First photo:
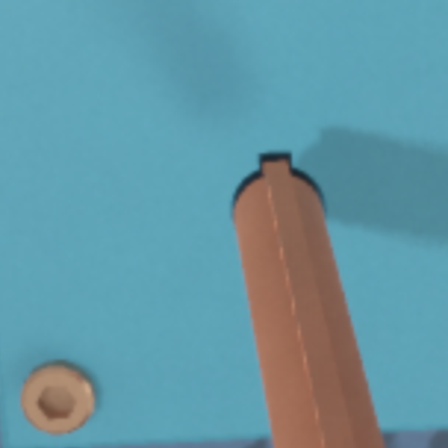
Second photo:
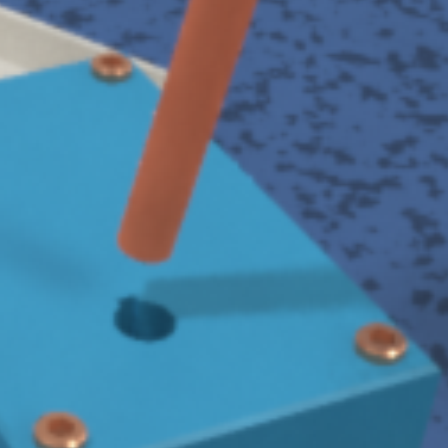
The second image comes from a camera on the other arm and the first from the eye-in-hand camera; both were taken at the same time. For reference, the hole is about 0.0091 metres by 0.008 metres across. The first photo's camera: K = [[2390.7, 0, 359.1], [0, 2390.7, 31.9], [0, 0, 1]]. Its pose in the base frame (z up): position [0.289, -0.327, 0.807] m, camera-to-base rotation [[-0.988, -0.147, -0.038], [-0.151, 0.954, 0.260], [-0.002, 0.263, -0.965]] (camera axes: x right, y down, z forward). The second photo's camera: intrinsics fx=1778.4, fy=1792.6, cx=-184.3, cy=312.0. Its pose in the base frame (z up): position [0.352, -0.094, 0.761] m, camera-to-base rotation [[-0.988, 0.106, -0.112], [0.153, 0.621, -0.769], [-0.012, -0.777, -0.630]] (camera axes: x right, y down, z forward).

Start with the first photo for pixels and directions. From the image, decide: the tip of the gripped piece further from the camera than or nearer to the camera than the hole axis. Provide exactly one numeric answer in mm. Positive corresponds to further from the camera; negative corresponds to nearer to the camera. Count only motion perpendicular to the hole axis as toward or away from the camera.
-3.1
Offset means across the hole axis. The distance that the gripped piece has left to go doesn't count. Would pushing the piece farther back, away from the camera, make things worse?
No
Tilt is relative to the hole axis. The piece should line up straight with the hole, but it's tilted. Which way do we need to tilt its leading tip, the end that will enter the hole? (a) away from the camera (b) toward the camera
a
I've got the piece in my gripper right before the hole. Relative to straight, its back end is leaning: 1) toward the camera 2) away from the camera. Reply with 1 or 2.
2
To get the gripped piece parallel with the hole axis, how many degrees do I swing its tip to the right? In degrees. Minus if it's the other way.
8
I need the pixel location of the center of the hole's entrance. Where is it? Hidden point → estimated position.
(278, 210)
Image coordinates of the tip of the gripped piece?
(277, 213)
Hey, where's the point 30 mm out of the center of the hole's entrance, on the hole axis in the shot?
(264, 350)
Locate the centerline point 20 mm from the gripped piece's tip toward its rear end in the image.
(302, 327)
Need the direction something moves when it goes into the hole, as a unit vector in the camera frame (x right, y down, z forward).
[0.00, -0.26, 0.96]
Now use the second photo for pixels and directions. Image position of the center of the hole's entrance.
(144, 321)
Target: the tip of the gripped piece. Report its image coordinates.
(143, 246)
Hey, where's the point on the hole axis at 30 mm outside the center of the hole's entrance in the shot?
(171, 119)
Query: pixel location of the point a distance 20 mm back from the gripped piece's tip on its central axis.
(186, 114)
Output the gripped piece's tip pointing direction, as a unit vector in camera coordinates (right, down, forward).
[-0.13, 0.74, 0.65]
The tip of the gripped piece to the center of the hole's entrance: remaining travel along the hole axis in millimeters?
9.4 mm
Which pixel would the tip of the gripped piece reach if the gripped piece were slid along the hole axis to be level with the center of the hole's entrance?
(136, 306)
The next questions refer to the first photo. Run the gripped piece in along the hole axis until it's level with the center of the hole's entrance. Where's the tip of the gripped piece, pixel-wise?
(281, 175)
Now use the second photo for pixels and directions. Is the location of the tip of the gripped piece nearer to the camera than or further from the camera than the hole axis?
Further
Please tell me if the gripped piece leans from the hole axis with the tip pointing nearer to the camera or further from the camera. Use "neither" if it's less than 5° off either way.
neither
